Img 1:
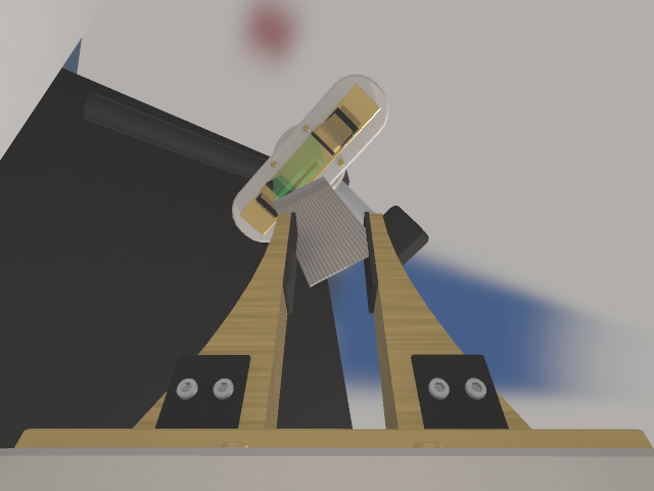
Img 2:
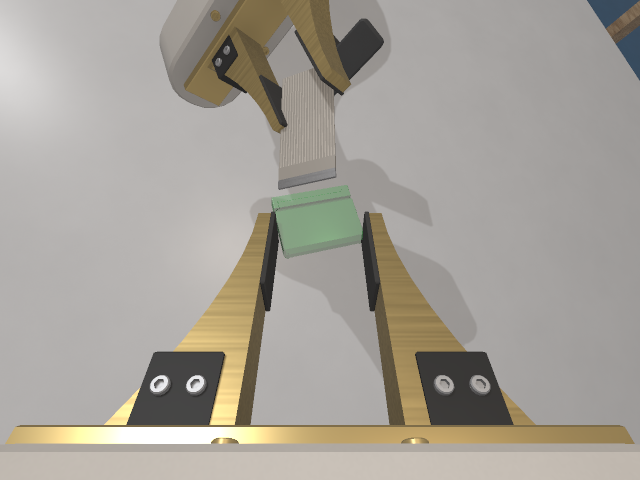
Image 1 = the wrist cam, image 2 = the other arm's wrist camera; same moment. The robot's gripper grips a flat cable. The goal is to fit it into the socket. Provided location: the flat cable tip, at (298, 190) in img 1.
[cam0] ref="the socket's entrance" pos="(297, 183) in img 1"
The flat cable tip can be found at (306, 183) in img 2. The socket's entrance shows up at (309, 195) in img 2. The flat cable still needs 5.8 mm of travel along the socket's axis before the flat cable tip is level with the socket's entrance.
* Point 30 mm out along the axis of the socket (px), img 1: (300, 222)
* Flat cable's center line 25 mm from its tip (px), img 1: (314, 215)
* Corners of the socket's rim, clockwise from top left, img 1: (314, 162), (317, 164), (282, 202), (279, 201)
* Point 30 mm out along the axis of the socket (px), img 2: (292, 137)
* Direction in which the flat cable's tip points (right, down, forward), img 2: [0.01, 0.94, -0.34]
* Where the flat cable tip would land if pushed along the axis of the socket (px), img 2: (309, 195)
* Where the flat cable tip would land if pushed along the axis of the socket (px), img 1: (297, 183)

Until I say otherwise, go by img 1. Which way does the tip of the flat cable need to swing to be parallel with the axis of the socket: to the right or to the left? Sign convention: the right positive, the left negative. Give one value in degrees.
13

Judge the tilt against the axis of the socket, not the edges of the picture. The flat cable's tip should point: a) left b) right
b

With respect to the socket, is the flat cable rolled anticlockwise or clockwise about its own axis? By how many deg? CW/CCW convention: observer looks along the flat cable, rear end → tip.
29 degrees clockwise

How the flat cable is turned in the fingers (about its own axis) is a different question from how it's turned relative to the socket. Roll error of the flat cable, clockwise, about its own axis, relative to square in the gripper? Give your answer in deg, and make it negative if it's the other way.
-20

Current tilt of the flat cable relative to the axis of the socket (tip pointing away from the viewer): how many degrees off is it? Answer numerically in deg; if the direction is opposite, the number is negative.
7

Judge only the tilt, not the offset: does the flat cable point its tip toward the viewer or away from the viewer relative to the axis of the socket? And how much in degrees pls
7 degrees away
